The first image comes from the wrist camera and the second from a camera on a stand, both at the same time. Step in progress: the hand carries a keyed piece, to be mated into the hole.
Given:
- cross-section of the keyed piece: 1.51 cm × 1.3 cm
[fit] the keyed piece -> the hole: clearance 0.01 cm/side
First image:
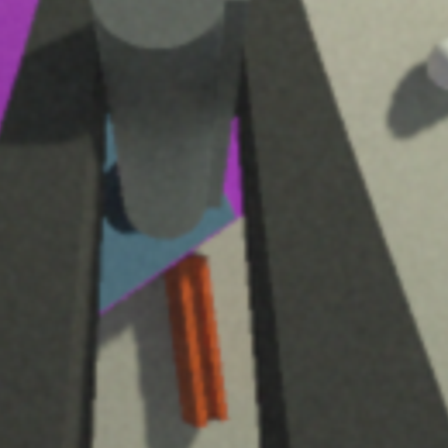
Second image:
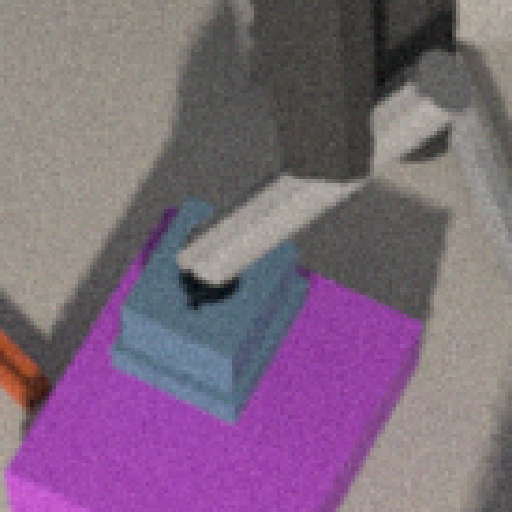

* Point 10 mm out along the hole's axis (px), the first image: (165, 198)
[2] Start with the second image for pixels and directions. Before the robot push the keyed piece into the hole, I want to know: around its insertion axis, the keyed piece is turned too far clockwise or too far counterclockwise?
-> Too far clockwise
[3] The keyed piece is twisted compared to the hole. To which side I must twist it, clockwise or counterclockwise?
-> Counterclockwise
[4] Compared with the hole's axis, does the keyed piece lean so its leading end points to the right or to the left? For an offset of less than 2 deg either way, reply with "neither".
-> Left
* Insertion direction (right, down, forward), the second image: [0.00, 0.43, 0.90]
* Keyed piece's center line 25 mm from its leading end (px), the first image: (164, 151)
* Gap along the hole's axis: 0.010 m
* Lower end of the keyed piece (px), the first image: (165, 197)
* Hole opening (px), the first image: (135, 195)
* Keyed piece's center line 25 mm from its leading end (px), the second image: (279, 204)
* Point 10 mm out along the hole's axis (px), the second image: (209, 253)
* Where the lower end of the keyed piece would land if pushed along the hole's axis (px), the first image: (136, 194)
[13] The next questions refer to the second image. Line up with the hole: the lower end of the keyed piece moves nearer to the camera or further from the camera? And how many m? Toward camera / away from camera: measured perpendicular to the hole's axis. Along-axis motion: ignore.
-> 0.000 m
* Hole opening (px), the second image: (210, 276)
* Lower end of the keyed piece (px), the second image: (209, 254)
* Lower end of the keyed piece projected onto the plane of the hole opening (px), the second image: (209, 277)
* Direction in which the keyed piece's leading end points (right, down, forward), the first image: [0.00, 0.43, 0.90]
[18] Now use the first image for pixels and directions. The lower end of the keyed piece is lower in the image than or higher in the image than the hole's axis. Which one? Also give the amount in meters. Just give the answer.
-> 0.000 m
